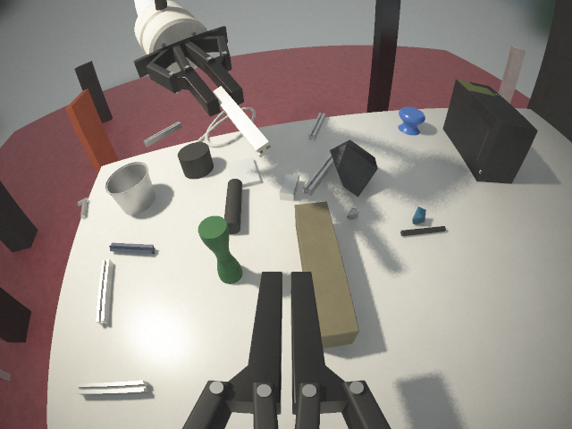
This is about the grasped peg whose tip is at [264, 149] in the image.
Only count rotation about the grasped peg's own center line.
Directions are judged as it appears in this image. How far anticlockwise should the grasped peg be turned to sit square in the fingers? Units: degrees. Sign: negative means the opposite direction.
-15
